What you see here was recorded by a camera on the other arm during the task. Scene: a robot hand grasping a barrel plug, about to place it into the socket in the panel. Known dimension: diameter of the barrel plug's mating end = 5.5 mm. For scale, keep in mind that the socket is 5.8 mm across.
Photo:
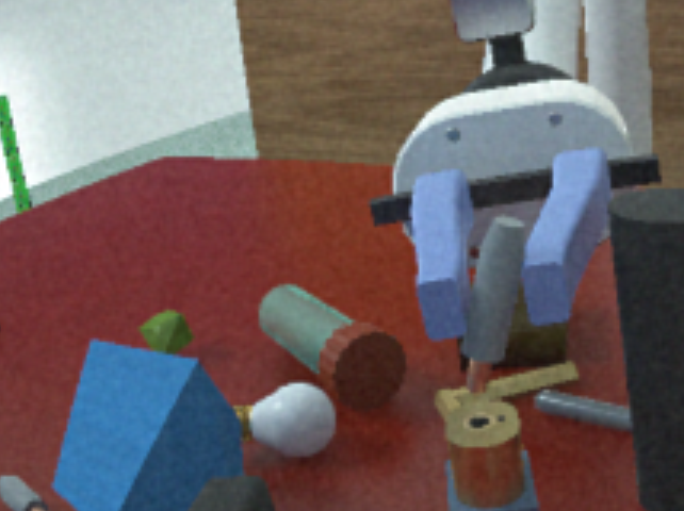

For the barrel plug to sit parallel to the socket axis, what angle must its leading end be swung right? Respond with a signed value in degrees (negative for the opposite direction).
16
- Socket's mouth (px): (478, 422)
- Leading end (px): (475, 390)
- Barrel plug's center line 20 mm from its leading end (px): (489, 319)
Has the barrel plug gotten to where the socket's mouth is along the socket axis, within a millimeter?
No
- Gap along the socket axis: 8 mm
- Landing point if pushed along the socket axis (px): (479, 418)
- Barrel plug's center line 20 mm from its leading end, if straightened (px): (466, 318)
